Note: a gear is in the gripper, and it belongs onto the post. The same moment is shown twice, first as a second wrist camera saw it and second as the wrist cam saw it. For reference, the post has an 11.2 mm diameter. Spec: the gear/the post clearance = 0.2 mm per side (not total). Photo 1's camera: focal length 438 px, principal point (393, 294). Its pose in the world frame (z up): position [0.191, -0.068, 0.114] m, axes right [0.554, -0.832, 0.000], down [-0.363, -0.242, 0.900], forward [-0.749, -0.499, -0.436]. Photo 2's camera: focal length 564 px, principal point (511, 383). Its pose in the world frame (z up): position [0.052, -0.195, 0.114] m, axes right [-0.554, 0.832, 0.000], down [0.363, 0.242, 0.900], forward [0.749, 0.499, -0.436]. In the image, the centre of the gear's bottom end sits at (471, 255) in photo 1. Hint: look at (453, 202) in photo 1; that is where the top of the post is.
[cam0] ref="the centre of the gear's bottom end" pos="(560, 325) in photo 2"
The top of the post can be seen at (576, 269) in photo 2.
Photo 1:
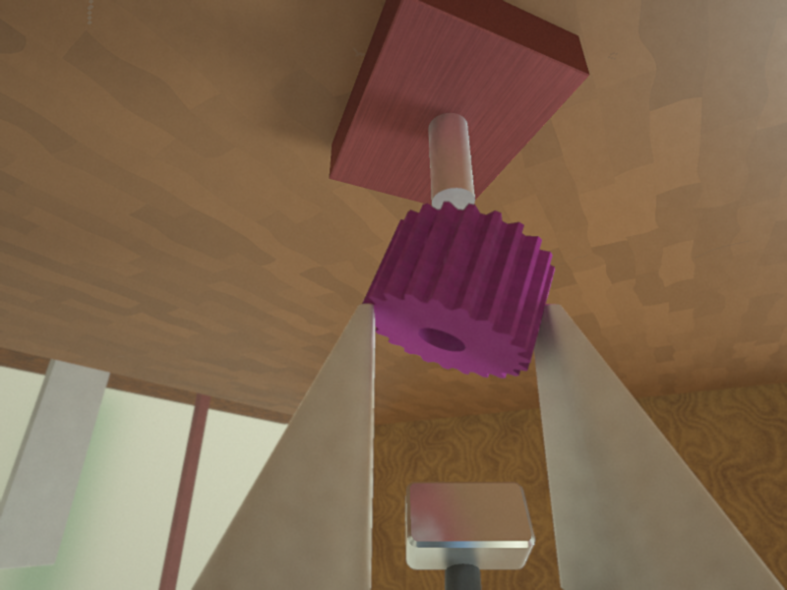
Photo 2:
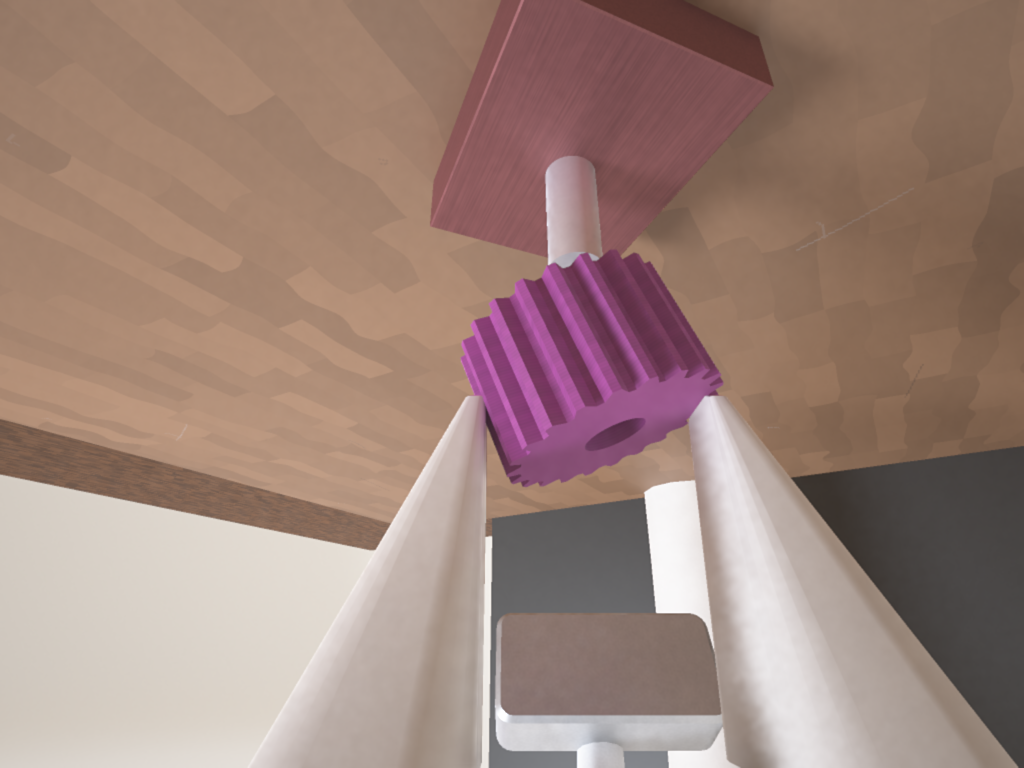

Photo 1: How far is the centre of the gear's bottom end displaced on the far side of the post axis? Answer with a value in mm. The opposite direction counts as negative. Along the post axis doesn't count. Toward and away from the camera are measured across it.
+3
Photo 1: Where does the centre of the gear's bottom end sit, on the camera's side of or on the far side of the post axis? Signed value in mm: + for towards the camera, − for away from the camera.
-3
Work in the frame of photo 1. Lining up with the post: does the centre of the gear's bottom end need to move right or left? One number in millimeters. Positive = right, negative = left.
-4
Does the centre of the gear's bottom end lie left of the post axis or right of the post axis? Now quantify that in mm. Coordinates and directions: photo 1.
right, 4 mm
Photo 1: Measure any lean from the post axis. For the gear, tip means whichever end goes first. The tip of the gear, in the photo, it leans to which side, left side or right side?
right
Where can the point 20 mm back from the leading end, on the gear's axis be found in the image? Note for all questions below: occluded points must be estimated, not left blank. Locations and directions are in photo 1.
(446, 325)
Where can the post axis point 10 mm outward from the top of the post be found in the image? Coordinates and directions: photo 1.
(455, 234)
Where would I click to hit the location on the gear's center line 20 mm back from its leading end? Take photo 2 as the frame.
(605, 415)
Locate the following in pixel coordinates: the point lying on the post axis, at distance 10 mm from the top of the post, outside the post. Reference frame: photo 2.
(578, 310)
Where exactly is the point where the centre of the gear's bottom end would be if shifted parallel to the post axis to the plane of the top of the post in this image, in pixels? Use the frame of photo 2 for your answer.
(557, 262)
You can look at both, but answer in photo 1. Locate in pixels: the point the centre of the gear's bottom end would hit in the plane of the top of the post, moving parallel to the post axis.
(467, 207)
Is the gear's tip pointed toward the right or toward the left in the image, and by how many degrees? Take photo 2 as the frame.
Toward the left, 21.0°
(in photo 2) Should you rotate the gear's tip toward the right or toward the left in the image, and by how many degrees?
Toward the right, 21.0°
